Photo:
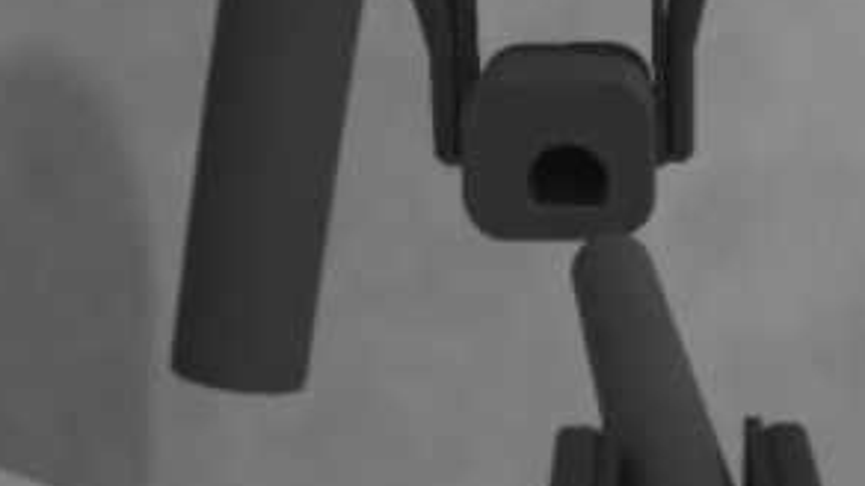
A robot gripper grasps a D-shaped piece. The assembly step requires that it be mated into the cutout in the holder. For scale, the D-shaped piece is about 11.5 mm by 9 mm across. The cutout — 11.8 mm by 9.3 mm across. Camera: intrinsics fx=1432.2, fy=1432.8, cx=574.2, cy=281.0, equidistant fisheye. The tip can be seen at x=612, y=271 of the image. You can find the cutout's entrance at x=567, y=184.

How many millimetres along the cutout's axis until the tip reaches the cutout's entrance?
Can't tell exactly when looking along the axis: roughly 0 to 14 mm. A side view would settle it.

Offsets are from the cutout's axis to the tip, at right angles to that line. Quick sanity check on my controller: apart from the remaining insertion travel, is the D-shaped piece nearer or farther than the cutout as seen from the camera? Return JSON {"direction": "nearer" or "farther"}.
{"direction": "farther"}

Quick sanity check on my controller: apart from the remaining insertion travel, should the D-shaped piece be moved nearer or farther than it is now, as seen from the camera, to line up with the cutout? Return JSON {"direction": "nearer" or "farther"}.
{"direction": "nearer"}

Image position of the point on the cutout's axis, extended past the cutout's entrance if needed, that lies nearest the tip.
x=563, y=202

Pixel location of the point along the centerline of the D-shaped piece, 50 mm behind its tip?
x=660, y=438

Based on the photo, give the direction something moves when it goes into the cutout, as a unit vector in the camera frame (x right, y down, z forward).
[0.04, -0.31, 0.95]

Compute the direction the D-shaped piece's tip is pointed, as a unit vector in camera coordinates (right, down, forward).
[-0.08, -0.36, 0.93]

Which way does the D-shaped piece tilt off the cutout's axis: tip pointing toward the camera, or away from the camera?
Toward

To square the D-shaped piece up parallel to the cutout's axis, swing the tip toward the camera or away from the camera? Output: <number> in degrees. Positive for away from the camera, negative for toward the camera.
3

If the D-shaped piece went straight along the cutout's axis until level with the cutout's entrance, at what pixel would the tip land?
x=613, y=250

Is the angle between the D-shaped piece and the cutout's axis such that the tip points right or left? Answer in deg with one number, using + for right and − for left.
-7

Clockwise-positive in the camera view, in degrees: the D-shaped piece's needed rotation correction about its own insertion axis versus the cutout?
20°

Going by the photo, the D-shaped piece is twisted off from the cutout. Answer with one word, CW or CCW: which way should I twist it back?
CW
